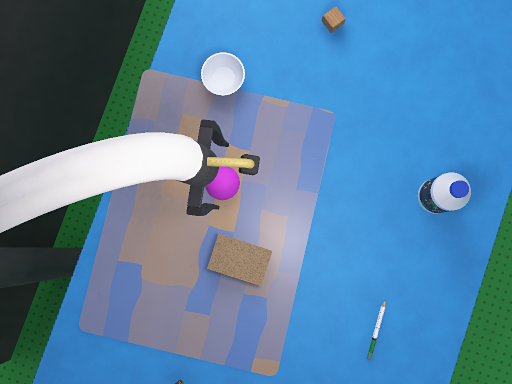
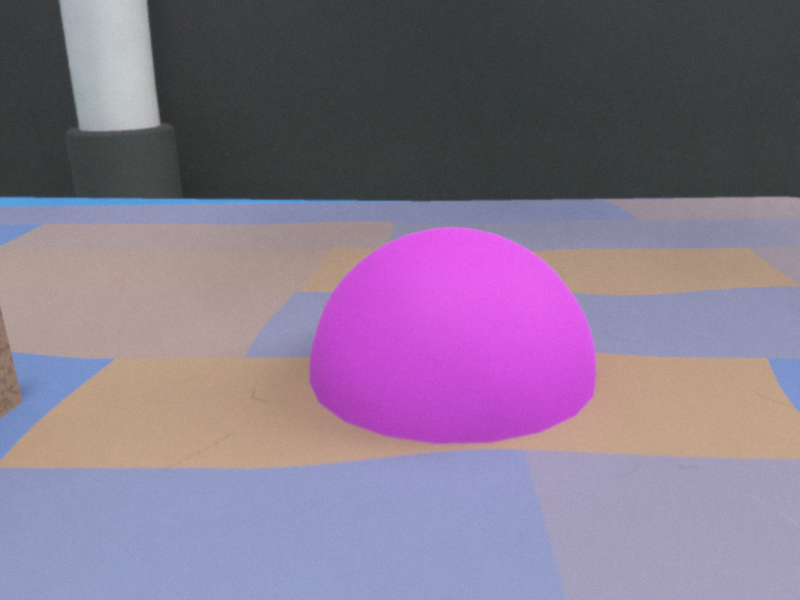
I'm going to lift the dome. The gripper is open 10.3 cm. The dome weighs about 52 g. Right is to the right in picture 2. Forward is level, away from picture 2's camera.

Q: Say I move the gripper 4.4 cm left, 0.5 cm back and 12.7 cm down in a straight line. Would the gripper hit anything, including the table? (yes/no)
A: yes
